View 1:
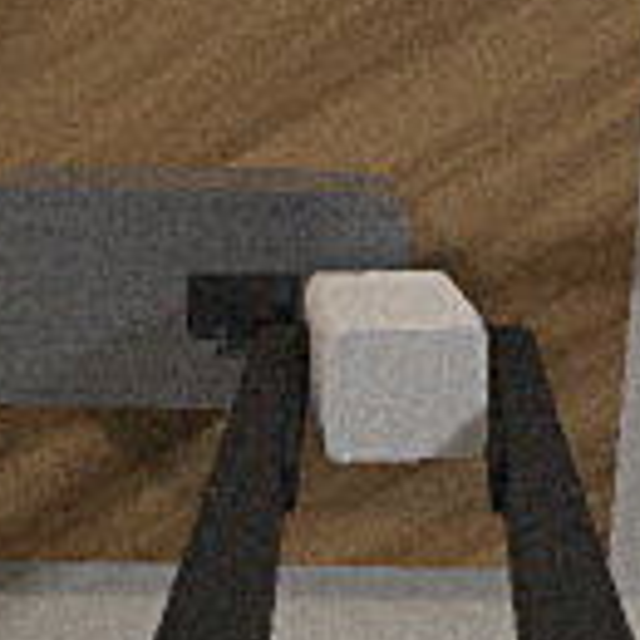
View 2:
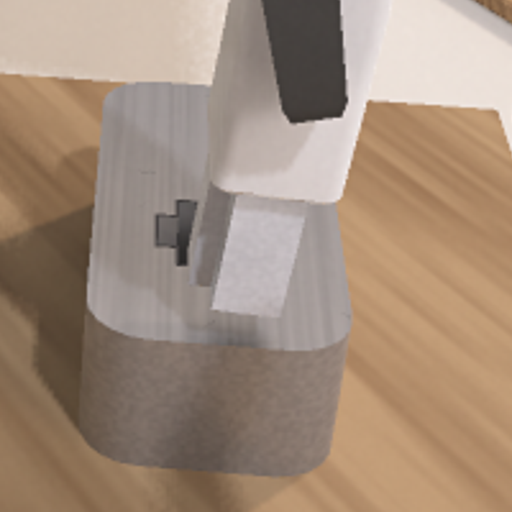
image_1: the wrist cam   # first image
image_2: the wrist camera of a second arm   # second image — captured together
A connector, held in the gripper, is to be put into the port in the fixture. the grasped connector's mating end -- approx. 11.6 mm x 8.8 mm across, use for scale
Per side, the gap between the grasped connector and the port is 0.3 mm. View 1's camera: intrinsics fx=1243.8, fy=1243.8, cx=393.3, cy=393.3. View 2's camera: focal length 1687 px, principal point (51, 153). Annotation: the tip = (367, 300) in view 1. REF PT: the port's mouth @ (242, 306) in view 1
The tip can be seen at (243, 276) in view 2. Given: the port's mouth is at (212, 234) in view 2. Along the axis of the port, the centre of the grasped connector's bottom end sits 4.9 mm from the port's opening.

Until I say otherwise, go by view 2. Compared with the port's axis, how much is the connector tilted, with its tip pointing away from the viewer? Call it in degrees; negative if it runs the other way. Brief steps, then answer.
Tip at (243, 276)
10 mm back along its center line: (261, 196)
If it were straight, that would be at (253, 190)
The difference has a component of 4.7 px toward the viewer
At about 5.43 px/mm, that's 4.7 / 5.43 = 0.9 mm
Its back end leans asin(0.9 / 10) = 5° that way, so its tip points away from the viewer
So: 5

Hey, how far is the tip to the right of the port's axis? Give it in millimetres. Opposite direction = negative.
3.6

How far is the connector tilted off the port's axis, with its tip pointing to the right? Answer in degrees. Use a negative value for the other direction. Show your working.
Tip at (243, 276)
10 mm back along its center line: (261, 196)
If it were straight, that would be at (253, 190)
The difference has a component of 8.3 px to the right
At about 10.6 px/mm, that's 8.3 / 10.6 = 0.8 mm
Its back end leans asin(0.8 / 10) = 5° that way, so its tip points to the left
So: -5

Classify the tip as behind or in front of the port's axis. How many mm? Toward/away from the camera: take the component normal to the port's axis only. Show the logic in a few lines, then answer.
View 2: tip at (243, 276), port at (212, 234)
View 1: tip at (367, 300), port at (242, 306)
Let g be the gap along the axis, d the offset away from view 2's camera, and s the offset to the right in view 2
s ≈ 3.6 mm
In view 2 it looks -3.8 mm out along the axis: 0.84 g + 0.54 d - 0.01 s = -3.8
In view 1 it looks 12.8 mm across the axis (right is positive): -0.95 d - 0.31 s = 12.8
Solving: g = 4.9 mm, d = -14.6 mm
So: 14.6 mm in front
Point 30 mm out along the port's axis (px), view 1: (207, 389)
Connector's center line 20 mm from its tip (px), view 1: (383, 339)
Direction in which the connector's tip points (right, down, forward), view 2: [-0.11, 0.80, 0.58]
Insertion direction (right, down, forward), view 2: [-0.05, 0.86, 0.51]
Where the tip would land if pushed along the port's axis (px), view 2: (237, 317)
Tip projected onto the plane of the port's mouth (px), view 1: (367, 289)

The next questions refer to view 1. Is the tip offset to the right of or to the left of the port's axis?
Right

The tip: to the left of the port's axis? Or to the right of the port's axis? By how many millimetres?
13.9 mm right
